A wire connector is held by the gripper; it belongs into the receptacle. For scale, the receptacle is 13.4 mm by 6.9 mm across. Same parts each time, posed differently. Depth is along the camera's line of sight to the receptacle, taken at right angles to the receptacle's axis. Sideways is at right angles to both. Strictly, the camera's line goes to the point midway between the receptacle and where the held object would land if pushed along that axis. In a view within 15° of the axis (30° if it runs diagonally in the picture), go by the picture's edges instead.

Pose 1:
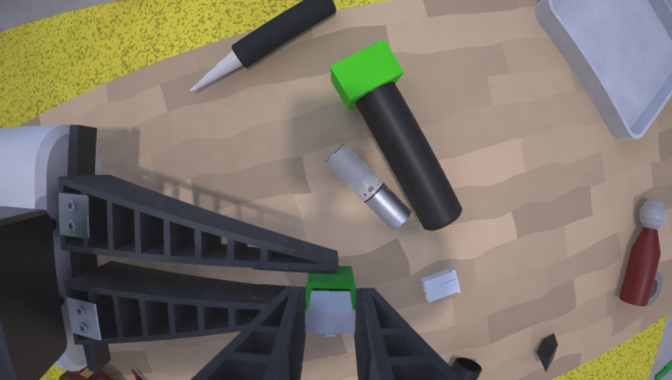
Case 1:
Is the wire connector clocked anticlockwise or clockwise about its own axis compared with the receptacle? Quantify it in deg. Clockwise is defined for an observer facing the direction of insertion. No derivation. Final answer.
0 degrees
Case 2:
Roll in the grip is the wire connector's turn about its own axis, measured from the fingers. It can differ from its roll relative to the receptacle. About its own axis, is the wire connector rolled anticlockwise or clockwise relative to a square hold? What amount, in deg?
0 degrees
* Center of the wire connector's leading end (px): x=330, y=299
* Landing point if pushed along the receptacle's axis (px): x=330, y=297
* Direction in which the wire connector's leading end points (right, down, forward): [-0.02, -0.05, 1.00]

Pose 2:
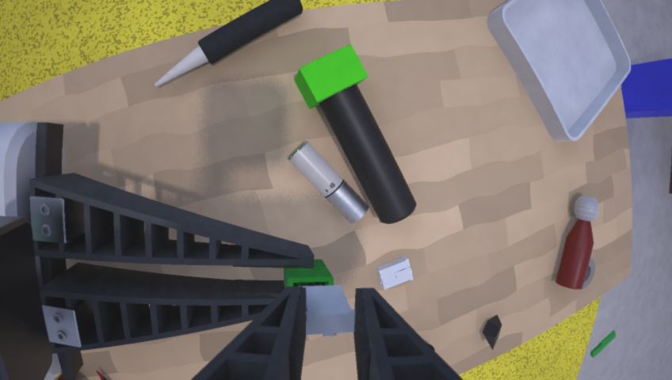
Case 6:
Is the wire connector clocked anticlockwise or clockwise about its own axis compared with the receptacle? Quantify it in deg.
1 degree anticlockwise
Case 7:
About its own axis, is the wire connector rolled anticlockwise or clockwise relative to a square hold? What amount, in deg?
1 degree clockwise
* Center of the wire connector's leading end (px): x=321, y=293
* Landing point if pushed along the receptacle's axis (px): x=315, y=281
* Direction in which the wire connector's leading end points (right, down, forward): [-0.19, -0.19, 0.96]

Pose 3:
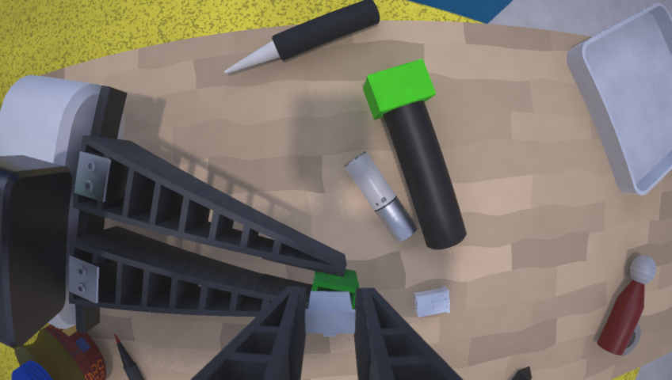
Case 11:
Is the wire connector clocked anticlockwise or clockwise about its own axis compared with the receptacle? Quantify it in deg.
10 degrees anticlockwise
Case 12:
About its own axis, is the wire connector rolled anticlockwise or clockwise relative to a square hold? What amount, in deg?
0 degrees
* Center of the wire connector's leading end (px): x=329, y=300
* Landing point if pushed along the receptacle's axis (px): x=329, y=293
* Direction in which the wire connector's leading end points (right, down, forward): [-0.03, -0.04, 1.00]

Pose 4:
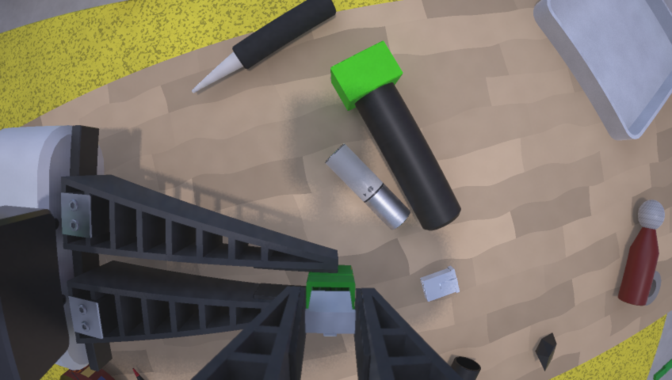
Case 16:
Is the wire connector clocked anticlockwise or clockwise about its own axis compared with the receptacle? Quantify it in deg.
0 degrees
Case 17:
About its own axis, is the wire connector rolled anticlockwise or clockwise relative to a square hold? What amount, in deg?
0 degrees
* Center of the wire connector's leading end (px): x=330, y=299
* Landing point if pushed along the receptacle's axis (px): x=330, y=296
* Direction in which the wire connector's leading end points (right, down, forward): [-0.02, -0.05, 1.00]

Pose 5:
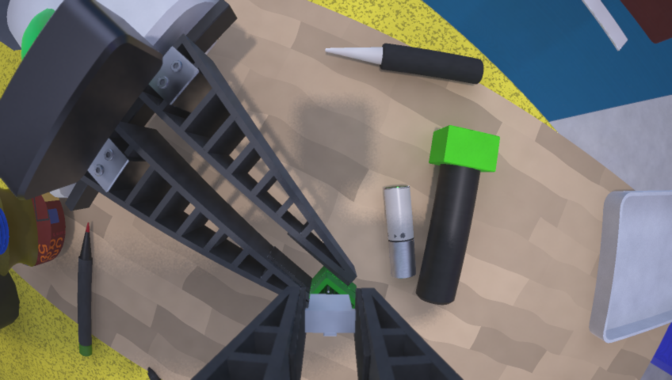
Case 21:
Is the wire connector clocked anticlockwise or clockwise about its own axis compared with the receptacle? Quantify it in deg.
39 degrees anticlockwise
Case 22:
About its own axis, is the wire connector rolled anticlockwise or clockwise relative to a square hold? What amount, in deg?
0 degrees
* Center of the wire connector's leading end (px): x=329, y=303
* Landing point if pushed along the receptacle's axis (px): x=329, y=292
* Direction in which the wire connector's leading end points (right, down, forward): [-0.04, 0.03, 1.00]

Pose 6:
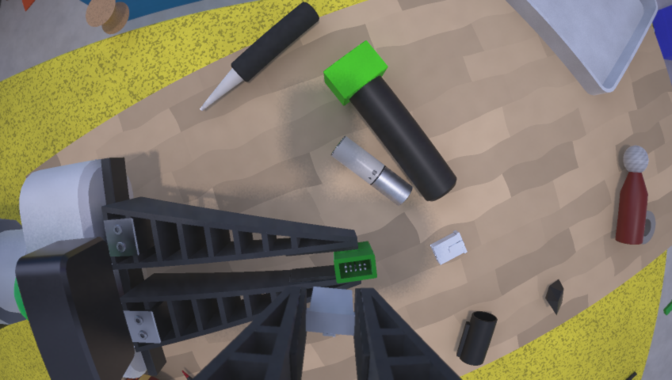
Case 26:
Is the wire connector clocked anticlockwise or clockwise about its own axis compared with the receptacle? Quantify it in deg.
13 degrees clockwise
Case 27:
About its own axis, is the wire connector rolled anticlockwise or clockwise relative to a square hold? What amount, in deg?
4 degrees clockwise
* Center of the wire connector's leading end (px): x=331, y=296
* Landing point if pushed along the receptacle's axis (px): x=331, y=271
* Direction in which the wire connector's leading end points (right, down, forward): [0.01, -0.12, 0.99]

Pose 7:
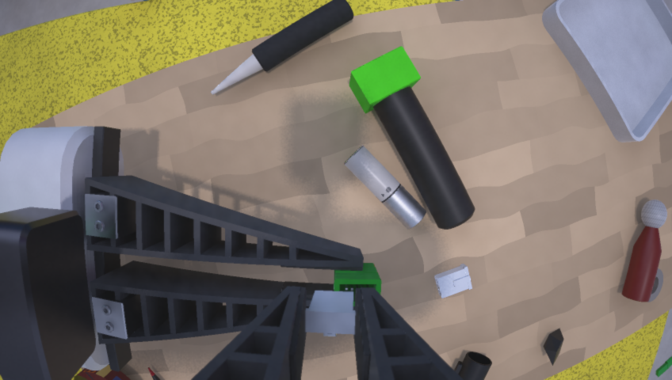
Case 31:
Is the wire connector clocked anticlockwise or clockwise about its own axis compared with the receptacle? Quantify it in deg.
0 degrees
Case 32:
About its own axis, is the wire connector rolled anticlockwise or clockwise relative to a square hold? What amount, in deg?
0 degrees
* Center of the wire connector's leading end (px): x=334, y=299
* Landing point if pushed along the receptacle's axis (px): x=334, y=291
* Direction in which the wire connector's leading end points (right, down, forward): [0.05, -0.05, 1.00]

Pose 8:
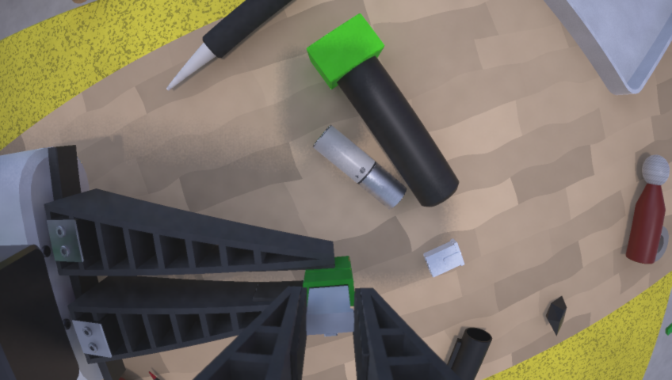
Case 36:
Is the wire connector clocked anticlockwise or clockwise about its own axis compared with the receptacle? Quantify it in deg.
0 degrees
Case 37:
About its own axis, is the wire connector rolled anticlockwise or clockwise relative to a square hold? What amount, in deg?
6 degrees anticlockwise
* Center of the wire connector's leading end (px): x=329, y=295
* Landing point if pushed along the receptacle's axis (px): x=329, y=295
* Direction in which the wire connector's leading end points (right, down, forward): [-0.03, -0.15, 0.99]
